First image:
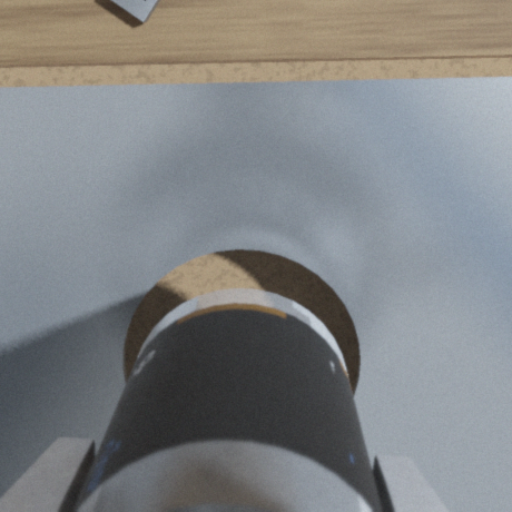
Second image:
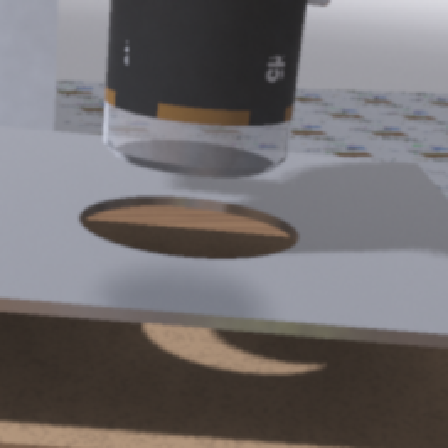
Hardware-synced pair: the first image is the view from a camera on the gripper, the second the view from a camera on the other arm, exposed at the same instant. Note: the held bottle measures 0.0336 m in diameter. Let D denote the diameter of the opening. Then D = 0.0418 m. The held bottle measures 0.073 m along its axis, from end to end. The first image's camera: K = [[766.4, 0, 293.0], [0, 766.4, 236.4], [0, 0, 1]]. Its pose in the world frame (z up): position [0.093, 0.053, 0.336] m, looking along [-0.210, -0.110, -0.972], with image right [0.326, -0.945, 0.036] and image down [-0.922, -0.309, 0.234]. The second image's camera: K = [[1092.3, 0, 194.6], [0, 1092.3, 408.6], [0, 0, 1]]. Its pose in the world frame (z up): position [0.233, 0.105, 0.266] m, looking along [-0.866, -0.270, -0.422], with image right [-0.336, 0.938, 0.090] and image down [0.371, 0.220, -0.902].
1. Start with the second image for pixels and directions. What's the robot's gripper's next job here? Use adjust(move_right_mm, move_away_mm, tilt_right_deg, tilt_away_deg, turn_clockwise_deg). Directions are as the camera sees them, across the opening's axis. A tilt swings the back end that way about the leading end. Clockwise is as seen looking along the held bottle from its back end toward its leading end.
adjust(0.2, 1.9, 0, 0, 0)

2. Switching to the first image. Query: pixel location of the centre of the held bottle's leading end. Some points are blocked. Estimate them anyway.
x=241, y=385

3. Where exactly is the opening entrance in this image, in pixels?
x=242, y=364

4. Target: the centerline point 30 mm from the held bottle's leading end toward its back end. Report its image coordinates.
x=233, y=491

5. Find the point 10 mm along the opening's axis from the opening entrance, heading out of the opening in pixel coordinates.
x=240, y=388

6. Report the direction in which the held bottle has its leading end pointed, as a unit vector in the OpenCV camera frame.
[-0.03, -0.24, 0.97]

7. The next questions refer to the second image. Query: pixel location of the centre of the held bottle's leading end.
x=194, y=157

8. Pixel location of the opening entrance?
x=189, y=224

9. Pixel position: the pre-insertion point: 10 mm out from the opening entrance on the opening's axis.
x=194, y=172

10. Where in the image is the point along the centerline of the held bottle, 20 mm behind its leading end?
x=204, y=43

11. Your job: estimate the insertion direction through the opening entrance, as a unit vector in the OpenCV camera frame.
[-0.09, 0.90, 0.42]

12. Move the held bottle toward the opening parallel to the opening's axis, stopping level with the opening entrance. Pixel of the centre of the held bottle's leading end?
x=188, y=227

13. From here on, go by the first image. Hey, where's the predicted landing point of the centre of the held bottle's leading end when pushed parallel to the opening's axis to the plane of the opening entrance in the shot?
x=243, y=353

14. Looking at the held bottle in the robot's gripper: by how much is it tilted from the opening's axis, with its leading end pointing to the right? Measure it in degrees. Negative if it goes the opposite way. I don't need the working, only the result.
0
